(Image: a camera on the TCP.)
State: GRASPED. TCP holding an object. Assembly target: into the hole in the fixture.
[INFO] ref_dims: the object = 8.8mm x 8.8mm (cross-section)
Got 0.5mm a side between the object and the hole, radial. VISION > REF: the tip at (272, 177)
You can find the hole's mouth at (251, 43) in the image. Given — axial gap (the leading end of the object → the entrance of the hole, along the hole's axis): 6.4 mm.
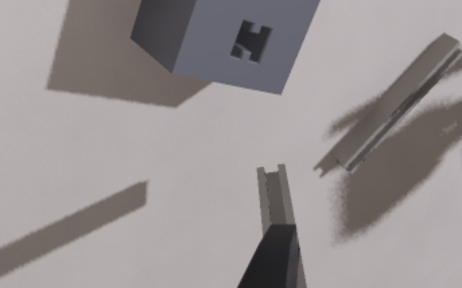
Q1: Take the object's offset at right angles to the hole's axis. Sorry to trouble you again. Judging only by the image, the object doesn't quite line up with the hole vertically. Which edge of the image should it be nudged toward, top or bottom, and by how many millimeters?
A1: Top, 26.5 mm
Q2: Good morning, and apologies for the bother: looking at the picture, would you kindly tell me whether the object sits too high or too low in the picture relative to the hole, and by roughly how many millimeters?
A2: Too low, by 26.5 mm
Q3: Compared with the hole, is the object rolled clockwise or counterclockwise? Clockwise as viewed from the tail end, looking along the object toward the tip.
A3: Counterclockwise
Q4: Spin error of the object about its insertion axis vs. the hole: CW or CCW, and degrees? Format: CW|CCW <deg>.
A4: CCW 32
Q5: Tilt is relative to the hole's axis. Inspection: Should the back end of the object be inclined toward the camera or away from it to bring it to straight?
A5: The back end should be inclined 30° away from the camera.
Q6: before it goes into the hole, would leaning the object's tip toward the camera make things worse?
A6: no
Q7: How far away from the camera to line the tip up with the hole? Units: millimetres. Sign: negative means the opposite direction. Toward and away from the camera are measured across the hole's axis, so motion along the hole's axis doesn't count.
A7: -34.3
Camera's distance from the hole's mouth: 17.5 cm
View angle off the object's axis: 28°
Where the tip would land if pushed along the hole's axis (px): (261, 167)
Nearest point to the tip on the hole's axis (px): (265, 53)
